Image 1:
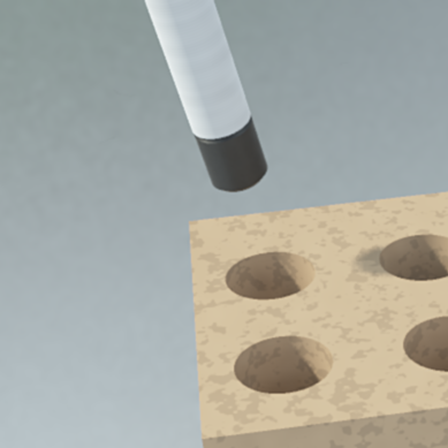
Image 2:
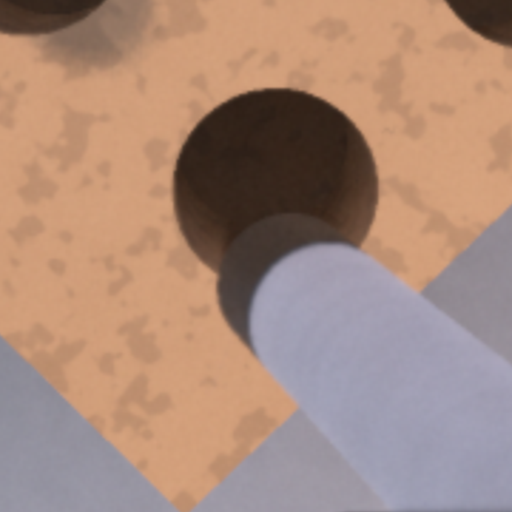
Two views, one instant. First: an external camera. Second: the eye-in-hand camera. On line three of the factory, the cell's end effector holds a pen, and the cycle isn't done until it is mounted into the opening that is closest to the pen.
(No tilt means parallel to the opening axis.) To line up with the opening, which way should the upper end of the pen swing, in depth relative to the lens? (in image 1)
Away from the lens
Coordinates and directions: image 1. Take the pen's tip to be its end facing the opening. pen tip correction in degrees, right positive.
-10
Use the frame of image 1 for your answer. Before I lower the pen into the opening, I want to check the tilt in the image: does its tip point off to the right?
Yes
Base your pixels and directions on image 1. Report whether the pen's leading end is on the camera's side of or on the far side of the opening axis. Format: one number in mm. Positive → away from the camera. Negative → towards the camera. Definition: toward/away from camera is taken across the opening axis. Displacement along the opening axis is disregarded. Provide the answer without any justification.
3.1
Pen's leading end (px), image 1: [240, 177]
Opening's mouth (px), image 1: [270, 275]
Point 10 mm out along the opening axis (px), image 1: [265, 229]
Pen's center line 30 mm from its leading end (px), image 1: [191, 35]
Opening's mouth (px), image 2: [276, 190]
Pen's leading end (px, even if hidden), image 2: [284, 280]
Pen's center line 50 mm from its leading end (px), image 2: [494, 476]
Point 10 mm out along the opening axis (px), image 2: [280, 205]
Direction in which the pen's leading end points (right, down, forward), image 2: [-0.35, -0.15, 0.93]
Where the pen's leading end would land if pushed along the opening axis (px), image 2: [275, 244]
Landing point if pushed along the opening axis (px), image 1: [252, 268]
